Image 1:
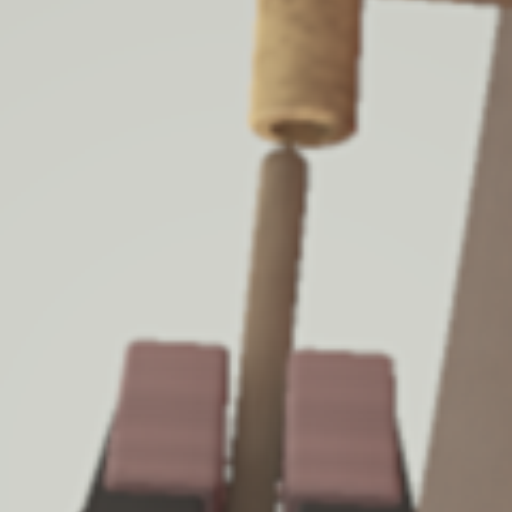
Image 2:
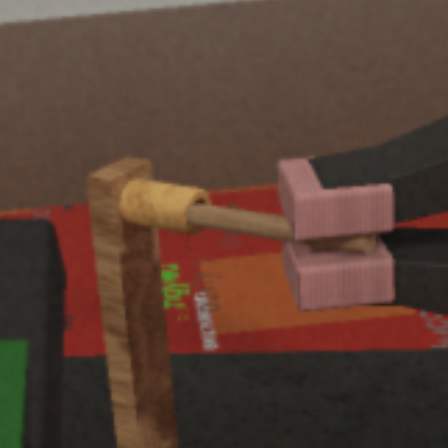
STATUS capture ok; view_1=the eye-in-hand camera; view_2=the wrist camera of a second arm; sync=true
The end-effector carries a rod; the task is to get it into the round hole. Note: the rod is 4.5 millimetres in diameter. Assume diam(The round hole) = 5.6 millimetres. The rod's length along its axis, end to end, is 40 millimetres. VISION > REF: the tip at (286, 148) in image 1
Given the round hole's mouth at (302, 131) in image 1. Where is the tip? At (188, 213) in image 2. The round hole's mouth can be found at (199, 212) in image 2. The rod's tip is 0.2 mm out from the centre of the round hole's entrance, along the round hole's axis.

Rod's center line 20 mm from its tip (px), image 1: (264, 369)
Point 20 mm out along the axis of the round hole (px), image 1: (289, 357)
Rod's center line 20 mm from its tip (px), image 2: (273, 226)
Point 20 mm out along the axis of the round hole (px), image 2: (285, 227)
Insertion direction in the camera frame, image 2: [-0.80, -0.14, 0.58]
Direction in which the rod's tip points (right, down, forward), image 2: [-0.79, -0.12, 0.61]
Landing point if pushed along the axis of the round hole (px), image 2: (187, 213)
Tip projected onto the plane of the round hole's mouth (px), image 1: (286, 146)
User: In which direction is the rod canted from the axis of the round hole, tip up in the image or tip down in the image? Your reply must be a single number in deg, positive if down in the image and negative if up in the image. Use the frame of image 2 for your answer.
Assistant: 1
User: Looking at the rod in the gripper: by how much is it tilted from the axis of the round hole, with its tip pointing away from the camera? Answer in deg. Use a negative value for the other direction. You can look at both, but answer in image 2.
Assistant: 2
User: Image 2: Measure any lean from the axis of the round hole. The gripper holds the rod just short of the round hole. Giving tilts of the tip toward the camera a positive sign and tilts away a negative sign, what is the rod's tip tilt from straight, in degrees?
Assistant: -2°
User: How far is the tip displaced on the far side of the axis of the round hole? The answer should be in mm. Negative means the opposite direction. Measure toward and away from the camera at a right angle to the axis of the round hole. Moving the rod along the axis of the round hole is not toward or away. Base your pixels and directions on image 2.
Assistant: -4.1
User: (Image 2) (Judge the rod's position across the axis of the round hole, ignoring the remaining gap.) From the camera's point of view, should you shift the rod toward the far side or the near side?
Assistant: The far side
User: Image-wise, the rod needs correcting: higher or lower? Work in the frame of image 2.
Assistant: Higher
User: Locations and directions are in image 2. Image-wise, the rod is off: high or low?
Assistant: Low
